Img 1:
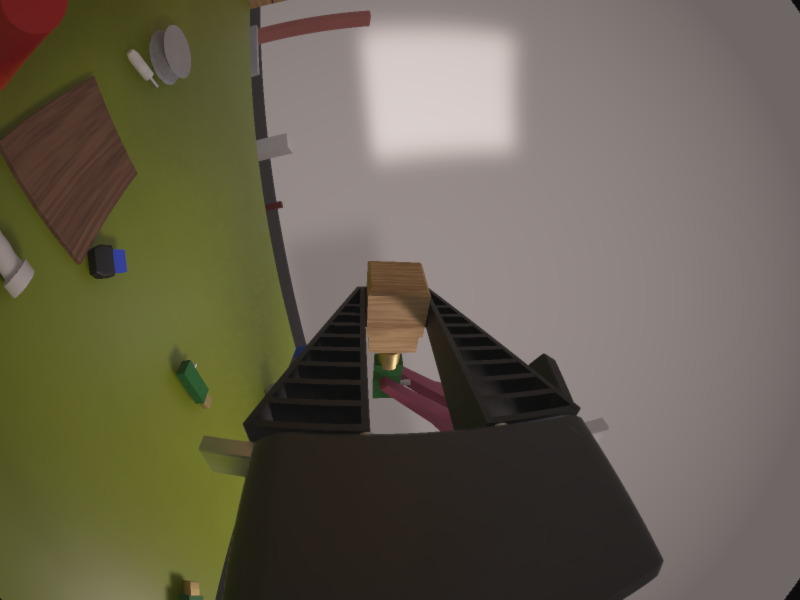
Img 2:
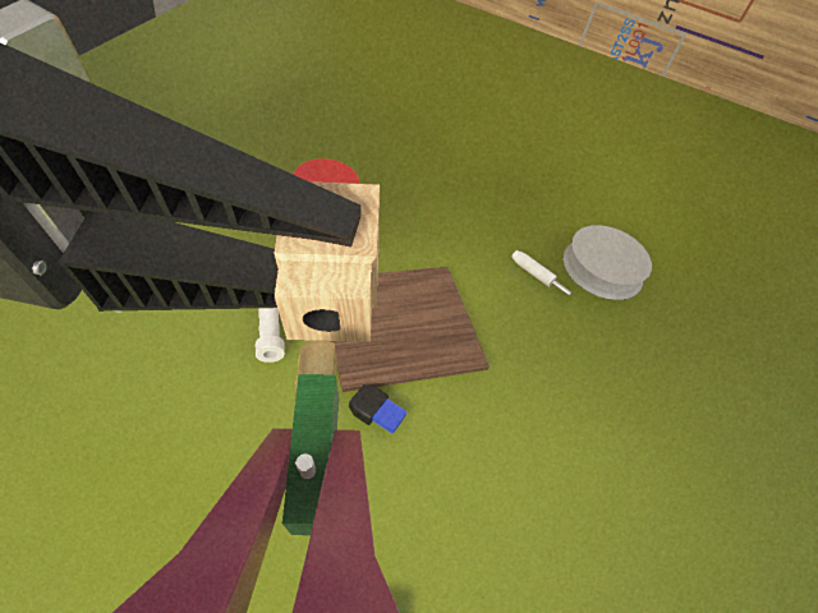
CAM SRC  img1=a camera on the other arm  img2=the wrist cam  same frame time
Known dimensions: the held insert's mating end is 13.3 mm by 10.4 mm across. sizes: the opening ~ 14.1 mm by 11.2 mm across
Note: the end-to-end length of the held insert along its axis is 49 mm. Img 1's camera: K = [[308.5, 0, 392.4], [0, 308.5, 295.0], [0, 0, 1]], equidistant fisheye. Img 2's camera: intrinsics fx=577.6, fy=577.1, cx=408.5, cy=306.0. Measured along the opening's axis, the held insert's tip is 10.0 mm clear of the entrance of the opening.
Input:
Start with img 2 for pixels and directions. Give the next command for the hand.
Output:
It's lined up and straight, so push it straight in.
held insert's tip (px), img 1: [390, 347]
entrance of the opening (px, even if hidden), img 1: [390, 335]
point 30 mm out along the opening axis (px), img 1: [387, 367]
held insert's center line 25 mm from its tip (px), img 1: [387, 372]
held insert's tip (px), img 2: [323, 350]
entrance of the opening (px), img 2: [325, 320]
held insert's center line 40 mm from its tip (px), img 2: [310, 491]
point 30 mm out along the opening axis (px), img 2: [317, 417]
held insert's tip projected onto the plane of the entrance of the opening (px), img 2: [325, 320]
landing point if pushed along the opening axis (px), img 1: [391, 335]
